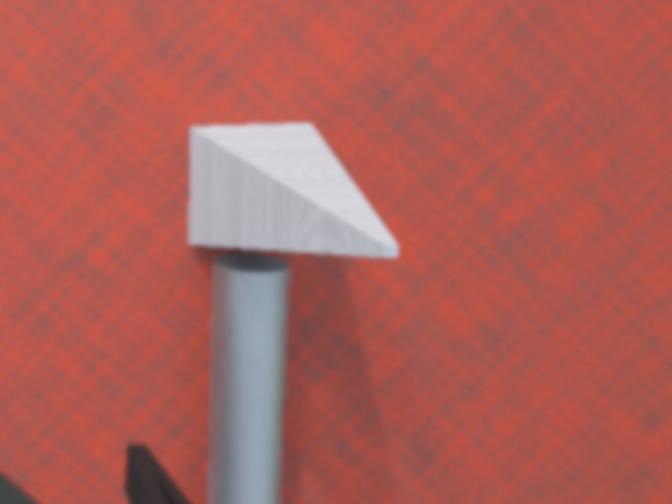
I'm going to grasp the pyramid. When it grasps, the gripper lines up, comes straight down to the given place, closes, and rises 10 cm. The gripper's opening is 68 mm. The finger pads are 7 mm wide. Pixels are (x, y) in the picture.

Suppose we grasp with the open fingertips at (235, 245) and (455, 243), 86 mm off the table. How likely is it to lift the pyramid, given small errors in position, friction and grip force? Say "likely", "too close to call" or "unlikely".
likely
